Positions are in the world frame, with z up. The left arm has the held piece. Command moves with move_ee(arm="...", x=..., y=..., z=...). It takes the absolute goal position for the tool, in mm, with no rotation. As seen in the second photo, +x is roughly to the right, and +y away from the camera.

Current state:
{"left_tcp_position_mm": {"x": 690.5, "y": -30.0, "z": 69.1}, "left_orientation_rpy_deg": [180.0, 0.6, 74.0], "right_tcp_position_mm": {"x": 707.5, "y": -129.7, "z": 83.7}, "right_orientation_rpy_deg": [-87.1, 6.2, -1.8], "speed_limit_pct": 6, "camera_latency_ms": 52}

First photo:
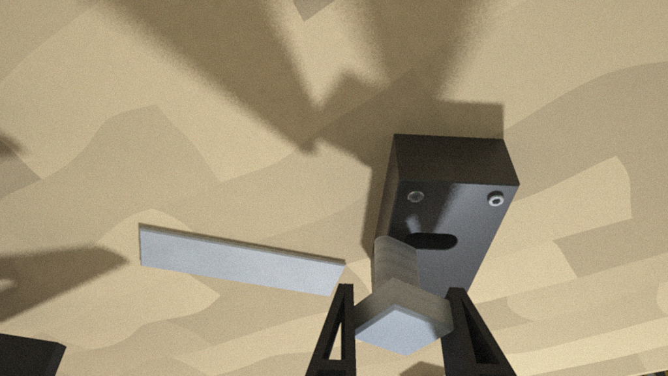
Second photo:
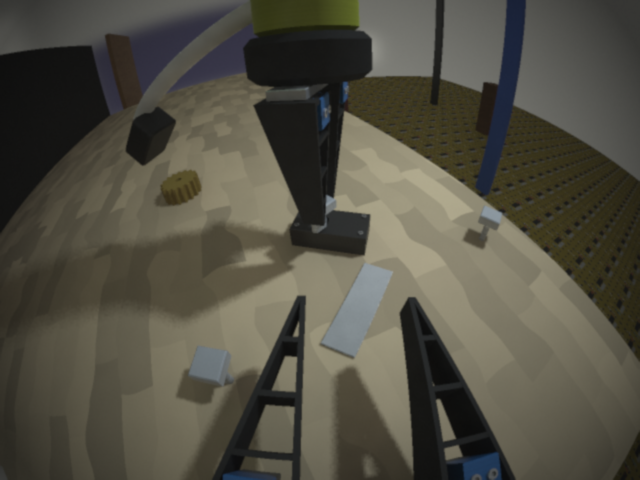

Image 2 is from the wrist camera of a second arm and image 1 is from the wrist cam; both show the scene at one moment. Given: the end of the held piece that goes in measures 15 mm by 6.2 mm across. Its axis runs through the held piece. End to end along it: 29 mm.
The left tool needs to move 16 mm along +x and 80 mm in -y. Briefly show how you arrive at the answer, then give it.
Now at {"x": 690.5, "y": -30.0, "z": 69.1}
Move by {"x": 16.0, "y": -80.0, "z": 0.0}
x: 690.5 + 16.0 = 706.5
y: -30.0 - 80.0 = -110.0
z: 69.1 + 0.0 = 69.1
So: move_ee(arm="left", x=706.5, y=-110.0, z=69.1)
